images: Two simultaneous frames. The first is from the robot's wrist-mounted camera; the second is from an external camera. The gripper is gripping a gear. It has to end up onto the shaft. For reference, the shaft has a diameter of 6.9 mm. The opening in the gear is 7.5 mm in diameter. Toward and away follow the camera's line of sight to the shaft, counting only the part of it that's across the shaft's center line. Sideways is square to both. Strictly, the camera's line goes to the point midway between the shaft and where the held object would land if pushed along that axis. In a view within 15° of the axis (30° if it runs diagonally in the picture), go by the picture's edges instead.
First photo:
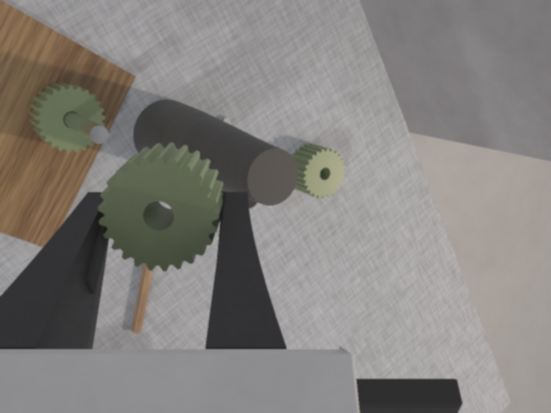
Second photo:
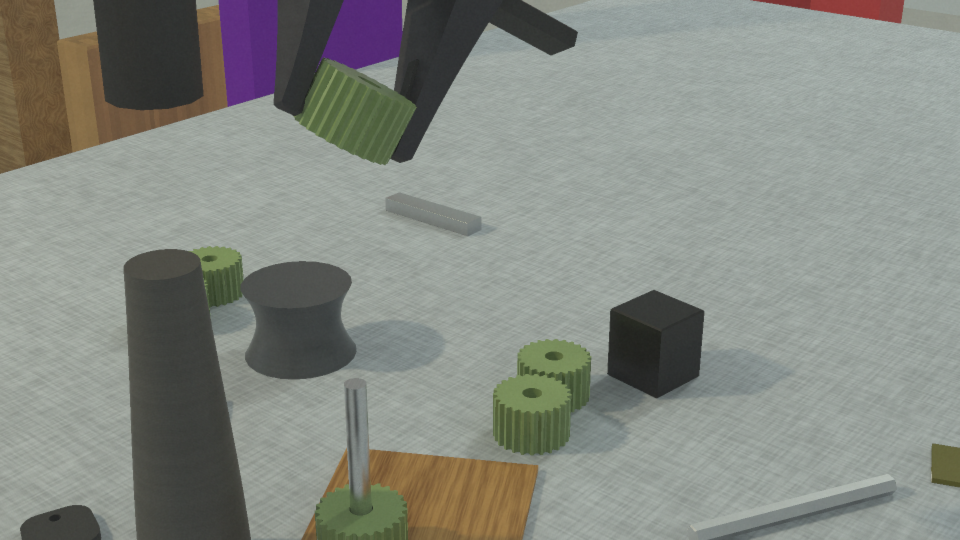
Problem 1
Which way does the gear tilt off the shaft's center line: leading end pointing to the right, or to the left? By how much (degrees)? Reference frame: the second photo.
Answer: 29.2° left
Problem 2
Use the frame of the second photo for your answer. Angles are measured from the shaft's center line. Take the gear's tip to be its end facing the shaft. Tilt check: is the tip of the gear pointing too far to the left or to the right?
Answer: left
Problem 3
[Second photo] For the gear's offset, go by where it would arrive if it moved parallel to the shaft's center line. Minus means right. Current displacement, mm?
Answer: 0.8 mm
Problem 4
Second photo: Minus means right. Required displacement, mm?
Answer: -0.8 mm
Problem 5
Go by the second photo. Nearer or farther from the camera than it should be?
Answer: farther
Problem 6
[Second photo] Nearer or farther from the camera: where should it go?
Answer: nearer
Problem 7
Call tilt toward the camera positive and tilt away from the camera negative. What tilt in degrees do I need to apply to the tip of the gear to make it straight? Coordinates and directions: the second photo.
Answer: -8.9°
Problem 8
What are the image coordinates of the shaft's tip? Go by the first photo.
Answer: (99, 134)
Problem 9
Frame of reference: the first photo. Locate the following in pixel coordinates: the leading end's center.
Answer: (171, 195)
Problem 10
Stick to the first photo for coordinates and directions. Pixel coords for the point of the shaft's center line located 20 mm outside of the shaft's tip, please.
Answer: (114, 143)
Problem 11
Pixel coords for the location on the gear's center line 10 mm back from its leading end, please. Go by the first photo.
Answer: (164, 206)
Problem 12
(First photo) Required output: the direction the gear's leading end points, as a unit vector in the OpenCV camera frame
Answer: [0.00, -0.29, 0.96]
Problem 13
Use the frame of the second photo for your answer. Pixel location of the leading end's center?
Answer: (340, 140)
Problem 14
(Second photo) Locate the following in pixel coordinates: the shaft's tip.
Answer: (355, 383)
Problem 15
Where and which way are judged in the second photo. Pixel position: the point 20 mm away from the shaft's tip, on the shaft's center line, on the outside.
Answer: (352, 324)
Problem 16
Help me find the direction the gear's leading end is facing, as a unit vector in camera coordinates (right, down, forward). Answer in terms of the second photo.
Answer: [-0.47, 0.86, 0.18]
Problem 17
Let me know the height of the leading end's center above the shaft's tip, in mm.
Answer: 75.5
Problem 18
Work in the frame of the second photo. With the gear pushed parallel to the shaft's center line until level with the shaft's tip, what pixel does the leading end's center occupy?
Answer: (352, 374)
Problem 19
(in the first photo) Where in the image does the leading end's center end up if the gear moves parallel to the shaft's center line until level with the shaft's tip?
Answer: (98, 149)
